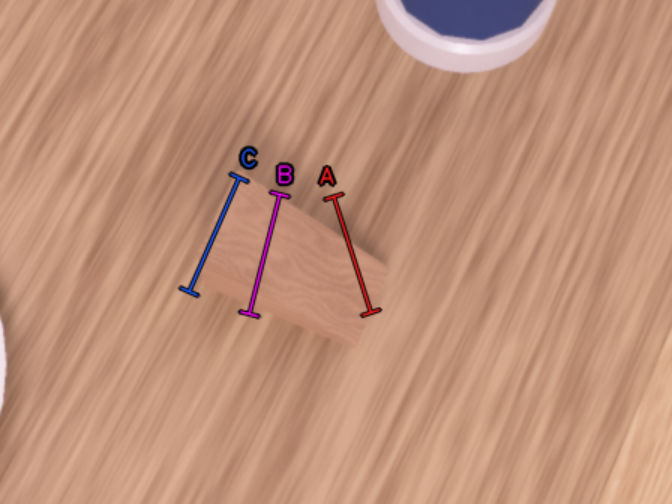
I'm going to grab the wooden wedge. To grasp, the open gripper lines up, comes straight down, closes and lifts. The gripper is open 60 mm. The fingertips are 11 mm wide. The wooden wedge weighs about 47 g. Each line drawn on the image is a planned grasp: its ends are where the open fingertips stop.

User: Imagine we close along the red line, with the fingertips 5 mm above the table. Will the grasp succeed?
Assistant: No
